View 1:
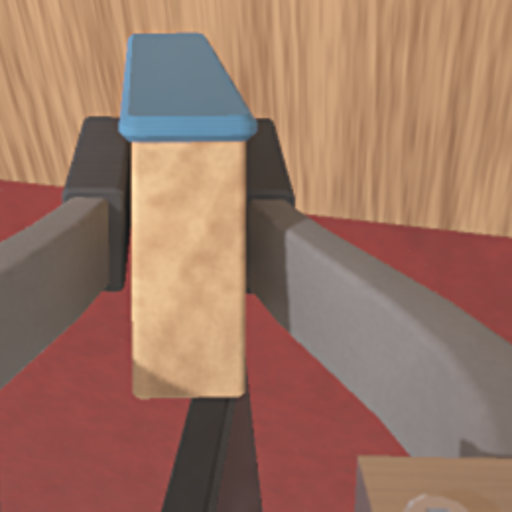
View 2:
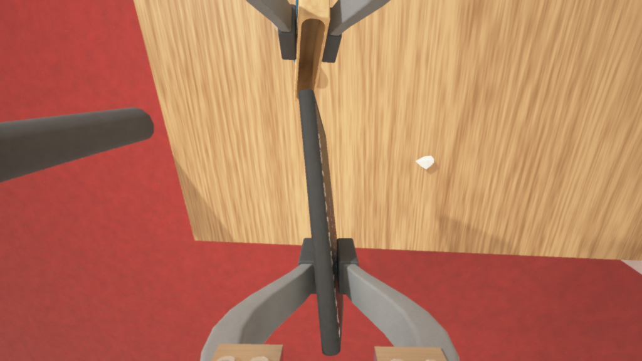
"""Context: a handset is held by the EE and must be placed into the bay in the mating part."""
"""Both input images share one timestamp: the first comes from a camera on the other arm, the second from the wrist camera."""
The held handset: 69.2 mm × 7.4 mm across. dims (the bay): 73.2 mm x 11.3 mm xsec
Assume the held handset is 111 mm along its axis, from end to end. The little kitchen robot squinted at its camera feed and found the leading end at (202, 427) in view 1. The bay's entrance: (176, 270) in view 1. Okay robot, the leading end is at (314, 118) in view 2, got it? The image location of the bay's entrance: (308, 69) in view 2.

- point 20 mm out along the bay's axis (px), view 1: (176, 384)
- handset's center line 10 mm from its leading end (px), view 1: (208, 480)
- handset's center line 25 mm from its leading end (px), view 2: (319, 159)
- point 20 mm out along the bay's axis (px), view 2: (307, 100)
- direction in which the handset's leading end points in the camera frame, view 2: [-0.10, -0.98, 0.16]
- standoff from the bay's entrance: 29.6 mm
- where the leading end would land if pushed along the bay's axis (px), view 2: (315, 73)
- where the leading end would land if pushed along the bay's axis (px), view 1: (201, 262)
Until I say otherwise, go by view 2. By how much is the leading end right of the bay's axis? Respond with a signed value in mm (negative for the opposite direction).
4.4
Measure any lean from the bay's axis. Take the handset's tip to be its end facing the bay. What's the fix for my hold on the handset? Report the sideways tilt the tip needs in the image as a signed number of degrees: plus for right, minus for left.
6°
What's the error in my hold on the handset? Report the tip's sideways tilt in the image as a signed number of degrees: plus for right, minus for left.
-6°
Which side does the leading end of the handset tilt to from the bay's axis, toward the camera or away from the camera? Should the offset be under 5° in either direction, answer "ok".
ok
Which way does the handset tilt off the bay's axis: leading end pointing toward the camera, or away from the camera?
toward
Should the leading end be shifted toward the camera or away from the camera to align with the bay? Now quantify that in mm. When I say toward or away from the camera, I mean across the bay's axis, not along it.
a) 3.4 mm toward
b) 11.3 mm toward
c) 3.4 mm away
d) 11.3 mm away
a
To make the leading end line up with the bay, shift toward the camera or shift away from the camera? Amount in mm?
3.4 mm toward
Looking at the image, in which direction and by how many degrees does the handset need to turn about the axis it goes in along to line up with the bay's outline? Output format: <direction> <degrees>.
clockwise 14
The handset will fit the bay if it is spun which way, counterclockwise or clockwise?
clockwise
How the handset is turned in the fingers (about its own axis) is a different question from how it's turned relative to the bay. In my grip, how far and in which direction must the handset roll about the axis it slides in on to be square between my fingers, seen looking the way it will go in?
5° clockwise
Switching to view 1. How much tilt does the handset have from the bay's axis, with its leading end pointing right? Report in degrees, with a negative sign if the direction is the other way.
-6
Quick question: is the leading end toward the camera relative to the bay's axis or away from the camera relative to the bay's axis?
away
